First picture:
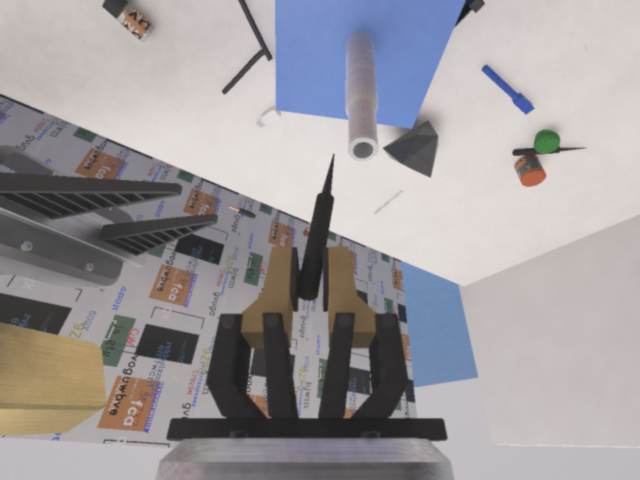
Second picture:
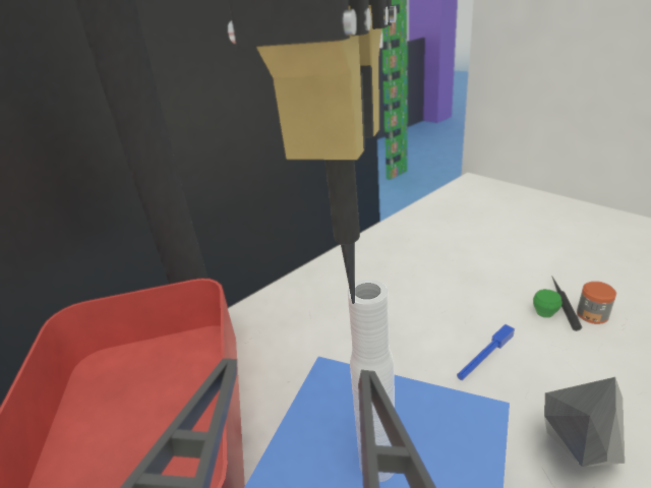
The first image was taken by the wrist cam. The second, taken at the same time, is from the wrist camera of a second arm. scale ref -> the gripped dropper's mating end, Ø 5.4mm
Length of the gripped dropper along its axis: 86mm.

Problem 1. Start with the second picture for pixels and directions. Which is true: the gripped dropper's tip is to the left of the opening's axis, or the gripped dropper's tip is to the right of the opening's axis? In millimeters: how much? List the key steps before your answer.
Tip at [353, 302], opening at [367, 290]
Gap along the axis ≈ 6.4 mm
Pushed straight in, it lands at [354, 315]
Its miss has a component of 14.6 px to the left
Scale that way ≈ 2.41 px/mm
Offset = 14.6 / 2.41 = 6.1 mm
=> 6.1 mm left

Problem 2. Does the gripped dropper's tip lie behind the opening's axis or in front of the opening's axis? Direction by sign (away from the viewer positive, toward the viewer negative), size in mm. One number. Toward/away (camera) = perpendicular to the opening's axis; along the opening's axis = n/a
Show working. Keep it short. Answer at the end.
The second picture: tip at [353, 302], opening at [367, 290]
The first picture: tip at [333, 154], opening at [363, 150]
Let g be the gap along the axis, d the offset away from the second picture's camera, and s the offset to the right in the second picture
s ≈ -6.1 mm
In the second picture it looks -4.4 mm out along the axis: 0.79 g + 0.61 d + 0.01 s = -4.4
In the first picture it looks -16.1 mm across the axis (right is positive): 0.99 d + 0.12 s = -16.1
Solving: g = 6.5 mm, d = -15.5 mm
=> -15.5

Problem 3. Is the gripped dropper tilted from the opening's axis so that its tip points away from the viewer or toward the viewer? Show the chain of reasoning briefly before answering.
If it were straight, the gripped dropper would be seen about 51° from end-on
It's seen about 45° from end-on
Its rear end leans 51 - 45 = 6° toward the viewer, so its tip points away from the viewer
=> away
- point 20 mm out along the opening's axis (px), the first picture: [363, 175]
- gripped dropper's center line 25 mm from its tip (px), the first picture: [327, 187]
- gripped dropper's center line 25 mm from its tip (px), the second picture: [348, 253]
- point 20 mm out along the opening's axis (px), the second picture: [365, 251]
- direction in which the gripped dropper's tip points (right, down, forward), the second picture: [0.11, 0.79, 0.60]
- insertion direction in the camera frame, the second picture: [0.10, 0.85, 0.52]
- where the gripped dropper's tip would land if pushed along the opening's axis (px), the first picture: [334, 146]

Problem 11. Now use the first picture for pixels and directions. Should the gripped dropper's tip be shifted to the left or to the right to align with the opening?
right

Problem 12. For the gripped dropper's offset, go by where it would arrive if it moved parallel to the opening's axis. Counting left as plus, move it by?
-16.3 mm

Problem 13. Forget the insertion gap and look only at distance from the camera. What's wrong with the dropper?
Too close to the camera.

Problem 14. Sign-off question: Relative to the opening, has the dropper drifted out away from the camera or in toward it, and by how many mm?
In toward the camera, 3.0 mm
